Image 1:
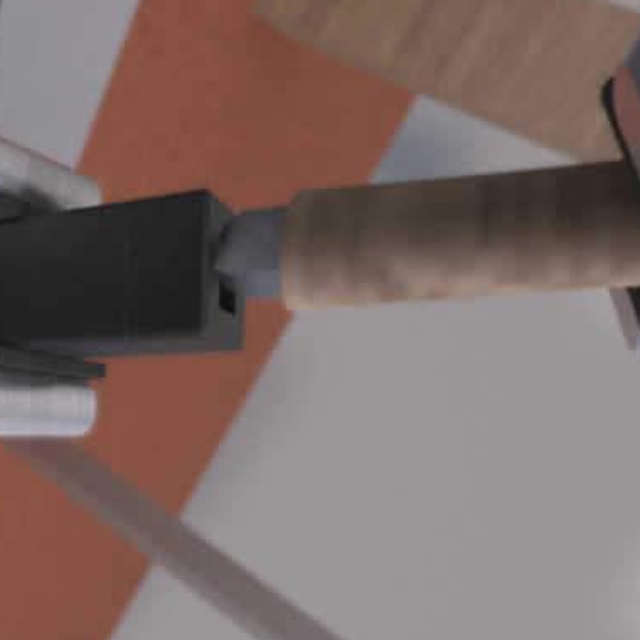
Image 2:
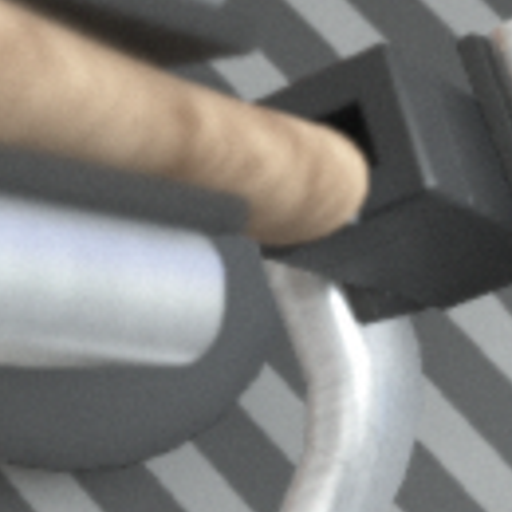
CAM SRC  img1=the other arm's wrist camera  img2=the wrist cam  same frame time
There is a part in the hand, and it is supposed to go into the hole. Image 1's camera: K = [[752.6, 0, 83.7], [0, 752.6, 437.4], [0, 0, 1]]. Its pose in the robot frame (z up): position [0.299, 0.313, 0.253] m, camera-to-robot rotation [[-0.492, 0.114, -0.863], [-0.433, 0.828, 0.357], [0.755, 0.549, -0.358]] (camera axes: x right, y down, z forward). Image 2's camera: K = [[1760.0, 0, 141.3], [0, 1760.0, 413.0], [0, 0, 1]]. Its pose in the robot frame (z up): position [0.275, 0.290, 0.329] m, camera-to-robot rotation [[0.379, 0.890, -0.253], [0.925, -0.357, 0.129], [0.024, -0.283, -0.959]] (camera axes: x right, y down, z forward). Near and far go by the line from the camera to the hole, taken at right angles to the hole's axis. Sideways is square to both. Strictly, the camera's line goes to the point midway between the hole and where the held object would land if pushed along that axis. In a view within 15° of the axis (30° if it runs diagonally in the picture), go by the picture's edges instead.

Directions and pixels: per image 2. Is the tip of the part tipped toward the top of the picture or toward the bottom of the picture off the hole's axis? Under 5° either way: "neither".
neither
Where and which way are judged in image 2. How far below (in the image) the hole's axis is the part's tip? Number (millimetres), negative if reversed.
+2.4
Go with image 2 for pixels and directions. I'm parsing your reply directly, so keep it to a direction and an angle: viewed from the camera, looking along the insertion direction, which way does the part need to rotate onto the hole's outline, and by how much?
counterclockwise 20°
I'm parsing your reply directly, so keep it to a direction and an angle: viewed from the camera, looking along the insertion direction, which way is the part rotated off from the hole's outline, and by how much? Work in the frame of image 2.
clockwise 20°
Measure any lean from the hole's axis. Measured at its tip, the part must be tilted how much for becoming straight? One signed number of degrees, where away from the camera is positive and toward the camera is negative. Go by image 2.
-4°
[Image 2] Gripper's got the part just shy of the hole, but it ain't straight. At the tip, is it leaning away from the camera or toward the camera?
Away
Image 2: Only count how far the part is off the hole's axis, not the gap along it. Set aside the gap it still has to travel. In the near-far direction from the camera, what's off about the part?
It's too near the camera.
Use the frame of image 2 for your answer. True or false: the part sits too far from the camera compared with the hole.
False
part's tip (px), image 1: (224, 257)
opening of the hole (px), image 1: (228, 273)
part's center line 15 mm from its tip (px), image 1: (432, 238)
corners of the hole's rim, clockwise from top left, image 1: (220, 230), (237, 243), (235, 314), (219, 306)
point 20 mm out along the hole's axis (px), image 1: (509, 245)
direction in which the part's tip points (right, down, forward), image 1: [-0.84, -0.05, 0.55]
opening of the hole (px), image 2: (322, 151)
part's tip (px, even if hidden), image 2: (320, 194)
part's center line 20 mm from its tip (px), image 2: (182, 149)
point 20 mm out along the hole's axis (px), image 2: (164, 81)
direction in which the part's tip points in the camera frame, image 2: [0.43, 0.00, 0.90]
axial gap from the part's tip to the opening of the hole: 0.5 mm
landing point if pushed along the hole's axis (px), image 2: (324, 196)
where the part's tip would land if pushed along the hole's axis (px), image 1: (217, 257)
